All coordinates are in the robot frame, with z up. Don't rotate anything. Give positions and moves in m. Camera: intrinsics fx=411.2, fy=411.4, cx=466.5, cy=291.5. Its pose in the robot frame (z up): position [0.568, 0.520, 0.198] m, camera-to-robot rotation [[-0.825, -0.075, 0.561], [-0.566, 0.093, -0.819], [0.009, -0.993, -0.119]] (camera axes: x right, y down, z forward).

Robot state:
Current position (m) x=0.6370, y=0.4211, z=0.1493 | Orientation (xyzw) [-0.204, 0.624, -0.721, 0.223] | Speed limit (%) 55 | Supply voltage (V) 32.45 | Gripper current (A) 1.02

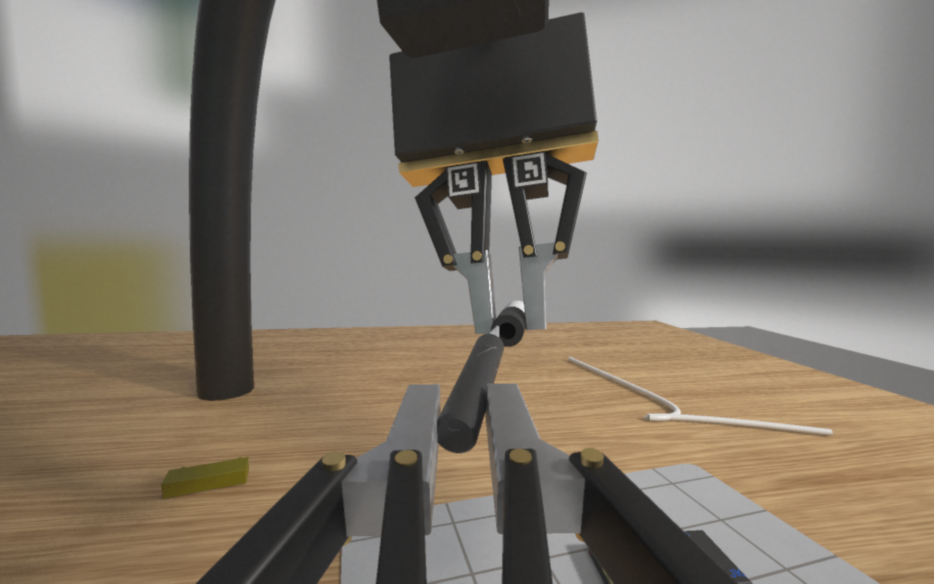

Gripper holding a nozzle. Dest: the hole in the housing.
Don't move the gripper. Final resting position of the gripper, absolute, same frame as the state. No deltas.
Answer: x=0.6370, y=0.4211, z=0.1493
